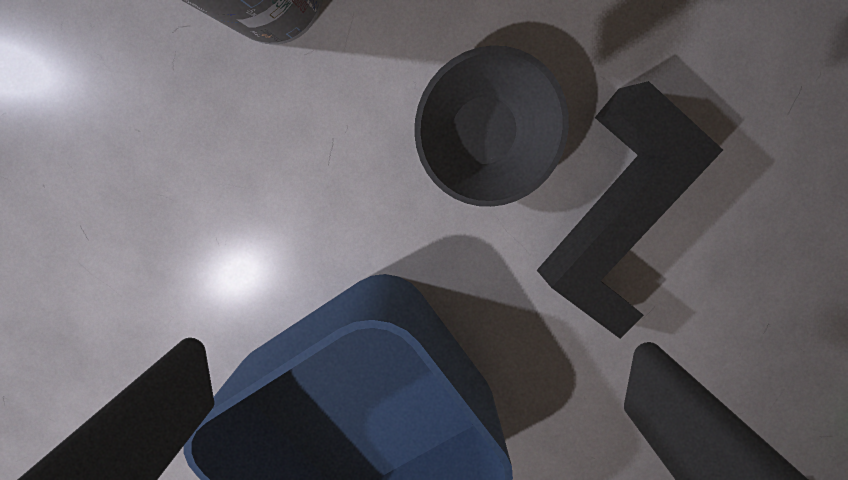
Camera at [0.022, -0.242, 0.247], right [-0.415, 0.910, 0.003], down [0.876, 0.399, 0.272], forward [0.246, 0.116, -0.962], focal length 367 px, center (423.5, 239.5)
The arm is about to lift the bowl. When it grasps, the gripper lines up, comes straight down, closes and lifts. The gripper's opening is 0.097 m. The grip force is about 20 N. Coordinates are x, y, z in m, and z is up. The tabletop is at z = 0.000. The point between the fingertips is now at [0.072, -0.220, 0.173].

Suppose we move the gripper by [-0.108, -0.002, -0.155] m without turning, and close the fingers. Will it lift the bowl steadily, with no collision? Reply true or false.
false
